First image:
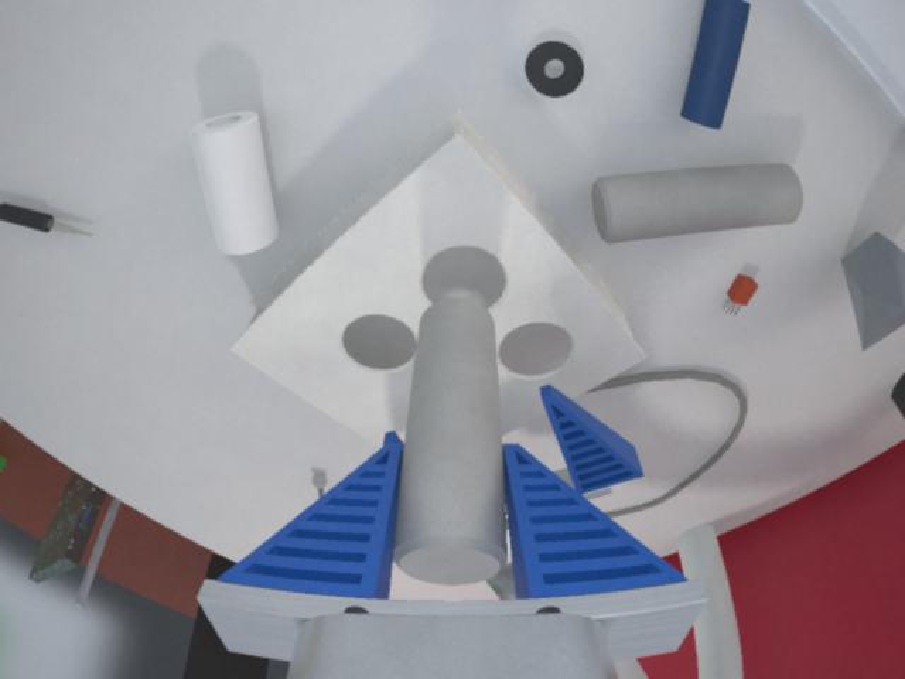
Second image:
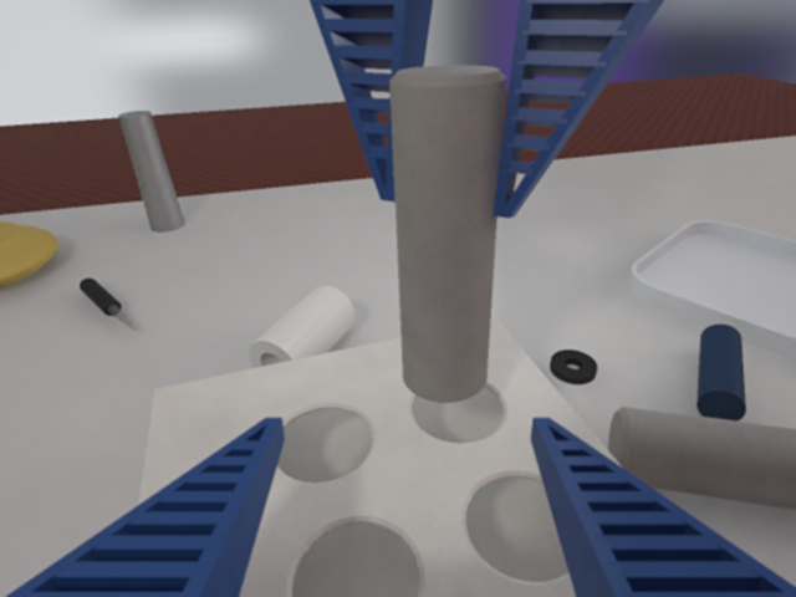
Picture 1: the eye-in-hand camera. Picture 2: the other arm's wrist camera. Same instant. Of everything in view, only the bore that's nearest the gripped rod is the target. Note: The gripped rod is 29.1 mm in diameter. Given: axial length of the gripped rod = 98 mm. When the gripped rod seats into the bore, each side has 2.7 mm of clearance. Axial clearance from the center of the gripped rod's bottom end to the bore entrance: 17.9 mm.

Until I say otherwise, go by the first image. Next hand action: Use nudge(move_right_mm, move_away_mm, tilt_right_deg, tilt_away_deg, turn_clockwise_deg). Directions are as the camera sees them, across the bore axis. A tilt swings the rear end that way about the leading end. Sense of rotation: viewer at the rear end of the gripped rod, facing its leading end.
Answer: nudge(3.2, -6.8, 1, 2, 0)
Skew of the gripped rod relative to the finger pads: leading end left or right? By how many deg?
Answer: Right, 1 deg
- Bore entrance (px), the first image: (464, 284)
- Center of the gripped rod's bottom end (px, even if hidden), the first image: (456, 325)
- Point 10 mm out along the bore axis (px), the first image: (464, 299)
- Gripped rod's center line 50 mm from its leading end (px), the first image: (454, 425)
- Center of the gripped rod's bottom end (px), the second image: (444, 378)
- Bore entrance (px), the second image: (457, 406)
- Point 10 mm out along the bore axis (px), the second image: (458, 385)
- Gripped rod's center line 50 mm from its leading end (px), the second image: (445, 245)
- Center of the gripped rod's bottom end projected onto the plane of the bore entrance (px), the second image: (443, 416)
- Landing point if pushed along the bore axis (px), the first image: (456, 297)
